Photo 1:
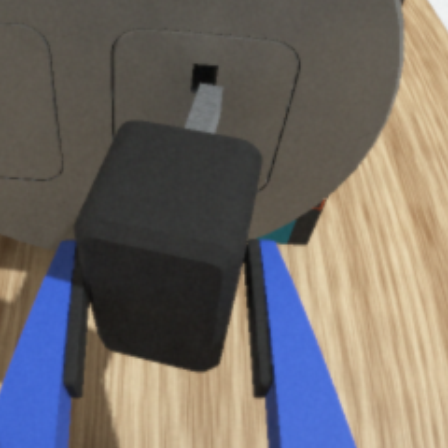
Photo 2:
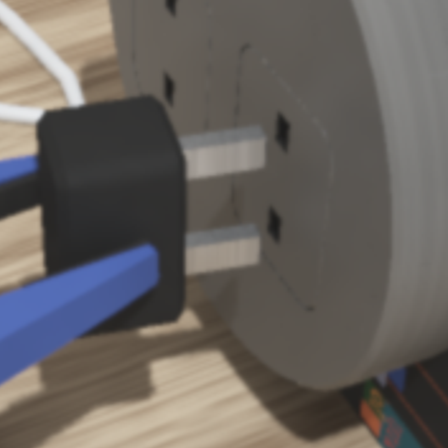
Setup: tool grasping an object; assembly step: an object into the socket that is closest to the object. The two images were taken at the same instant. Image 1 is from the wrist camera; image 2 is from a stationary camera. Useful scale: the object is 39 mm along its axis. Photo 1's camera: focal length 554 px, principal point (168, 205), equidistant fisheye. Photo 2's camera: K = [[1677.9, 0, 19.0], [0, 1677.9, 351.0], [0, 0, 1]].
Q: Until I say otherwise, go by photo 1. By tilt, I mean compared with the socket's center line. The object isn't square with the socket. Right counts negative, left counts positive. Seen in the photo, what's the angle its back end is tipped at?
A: 12°

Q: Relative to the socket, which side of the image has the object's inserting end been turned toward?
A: Right

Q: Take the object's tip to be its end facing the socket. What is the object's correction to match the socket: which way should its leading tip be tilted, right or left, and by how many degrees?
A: Left, 12 degrees

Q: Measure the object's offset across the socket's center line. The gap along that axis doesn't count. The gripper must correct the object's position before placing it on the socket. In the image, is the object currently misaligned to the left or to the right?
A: To the right

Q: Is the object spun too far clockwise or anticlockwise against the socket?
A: anticlockwise

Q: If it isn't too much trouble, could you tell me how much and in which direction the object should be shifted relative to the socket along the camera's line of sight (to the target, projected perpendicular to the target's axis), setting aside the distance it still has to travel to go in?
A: 0.8 mm toward the camera
